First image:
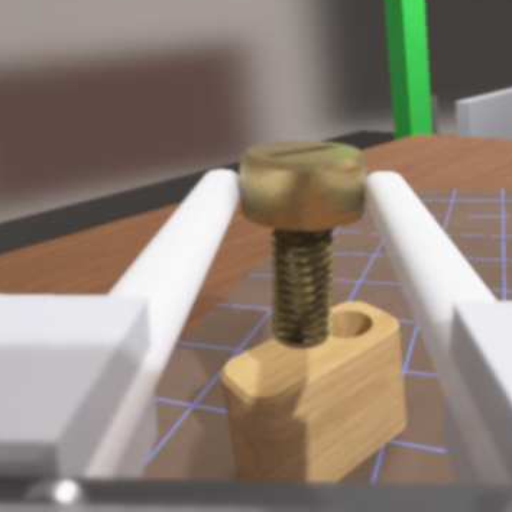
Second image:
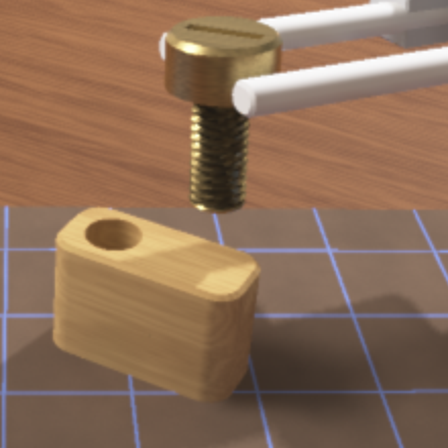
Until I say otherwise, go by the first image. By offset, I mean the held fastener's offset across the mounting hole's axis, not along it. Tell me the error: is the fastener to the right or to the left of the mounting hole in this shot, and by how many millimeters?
To the left, 16.5 millimeters
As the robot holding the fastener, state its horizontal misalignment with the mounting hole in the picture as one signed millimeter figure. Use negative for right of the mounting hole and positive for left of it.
+16.5 mm
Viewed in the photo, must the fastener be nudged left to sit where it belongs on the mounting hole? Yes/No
No
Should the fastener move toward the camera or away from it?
away
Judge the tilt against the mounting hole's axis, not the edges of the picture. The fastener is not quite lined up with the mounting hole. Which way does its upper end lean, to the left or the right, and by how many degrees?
To the right, 7.1°
